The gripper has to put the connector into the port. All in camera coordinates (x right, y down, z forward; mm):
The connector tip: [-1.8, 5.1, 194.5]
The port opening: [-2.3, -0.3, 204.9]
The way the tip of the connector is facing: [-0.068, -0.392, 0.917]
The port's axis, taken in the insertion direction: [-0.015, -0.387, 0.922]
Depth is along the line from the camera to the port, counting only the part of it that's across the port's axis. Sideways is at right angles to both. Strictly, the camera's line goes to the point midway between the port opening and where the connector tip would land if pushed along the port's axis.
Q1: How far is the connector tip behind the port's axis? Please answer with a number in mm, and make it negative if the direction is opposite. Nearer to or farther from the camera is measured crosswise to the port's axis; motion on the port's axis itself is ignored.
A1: 1.0
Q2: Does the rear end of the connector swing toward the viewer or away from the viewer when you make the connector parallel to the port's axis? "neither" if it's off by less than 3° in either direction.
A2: neither
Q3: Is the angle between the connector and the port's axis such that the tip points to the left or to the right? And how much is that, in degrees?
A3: Left, 3°
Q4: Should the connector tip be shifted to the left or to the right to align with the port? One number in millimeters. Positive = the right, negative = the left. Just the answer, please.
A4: -0.3
